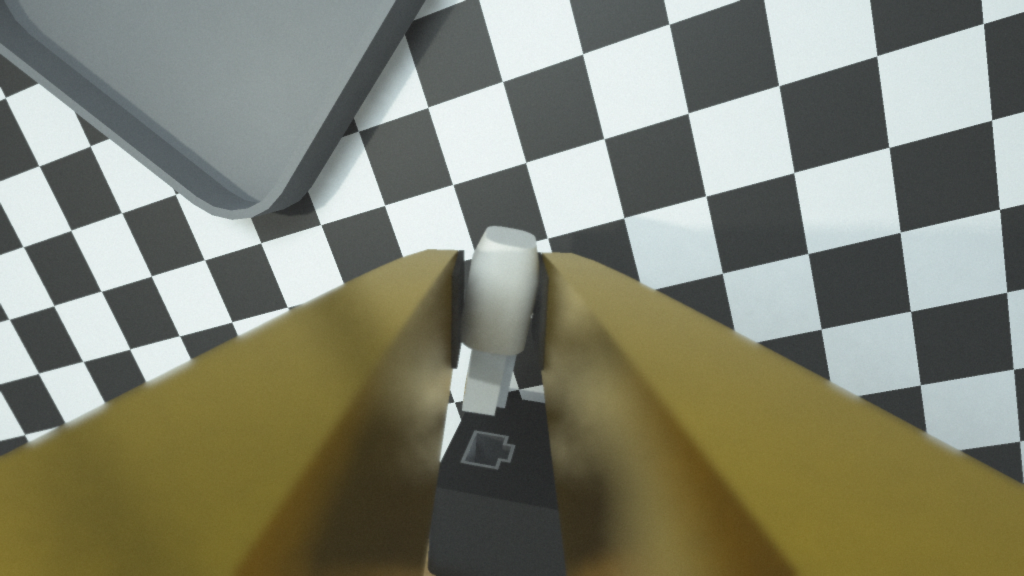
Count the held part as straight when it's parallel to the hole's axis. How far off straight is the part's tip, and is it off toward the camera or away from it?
3°, away from the camera
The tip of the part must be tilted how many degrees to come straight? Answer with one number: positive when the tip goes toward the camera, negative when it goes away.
+3°
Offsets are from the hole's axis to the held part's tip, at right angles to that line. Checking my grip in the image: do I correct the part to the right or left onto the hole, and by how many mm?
Right, 2.4 mm
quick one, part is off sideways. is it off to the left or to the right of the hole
to the left
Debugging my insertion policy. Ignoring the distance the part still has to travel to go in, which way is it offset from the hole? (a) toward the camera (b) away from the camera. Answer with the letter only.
a
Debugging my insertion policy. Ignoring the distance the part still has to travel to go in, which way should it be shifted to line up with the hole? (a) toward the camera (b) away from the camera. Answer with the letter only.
b
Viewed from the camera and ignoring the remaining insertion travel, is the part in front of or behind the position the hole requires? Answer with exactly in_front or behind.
in_front
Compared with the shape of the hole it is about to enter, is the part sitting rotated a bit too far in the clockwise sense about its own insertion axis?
No
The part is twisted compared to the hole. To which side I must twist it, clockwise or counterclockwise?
Clockwise
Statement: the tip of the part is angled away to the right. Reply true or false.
false
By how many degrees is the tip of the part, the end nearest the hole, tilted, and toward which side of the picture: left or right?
6° to the left
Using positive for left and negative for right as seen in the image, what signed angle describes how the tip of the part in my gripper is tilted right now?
6°
